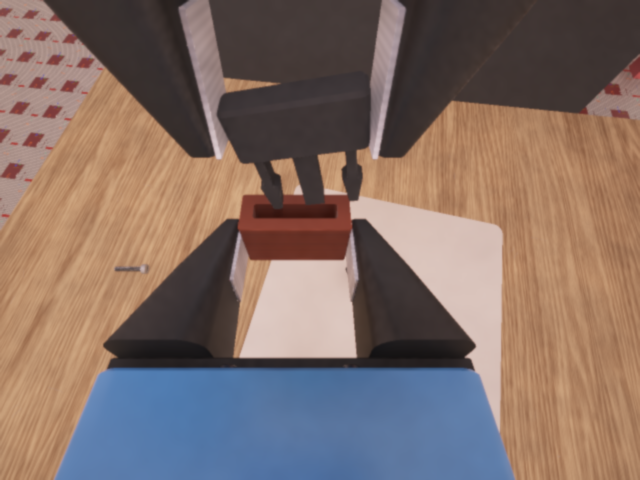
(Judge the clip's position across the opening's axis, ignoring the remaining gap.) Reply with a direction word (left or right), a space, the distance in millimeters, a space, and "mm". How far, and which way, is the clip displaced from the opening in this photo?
right 7.5 mm
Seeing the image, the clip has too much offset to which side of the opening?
The right
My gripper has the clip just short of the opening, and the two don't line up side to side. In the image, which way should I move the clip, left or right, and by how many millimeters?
Left, 7.5 mm
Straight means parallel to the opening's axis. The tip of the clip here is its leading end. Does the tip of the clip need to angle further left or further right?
Further left
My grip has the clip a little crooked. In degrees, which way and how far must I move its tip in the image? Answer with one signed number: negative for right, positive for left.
10°
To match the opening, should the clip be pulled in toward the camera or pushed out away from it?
Pushed out
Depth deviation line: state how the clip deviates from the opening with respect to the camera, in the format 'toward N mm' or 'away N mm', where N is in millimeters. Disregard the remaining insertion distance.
toward 4.6 mm
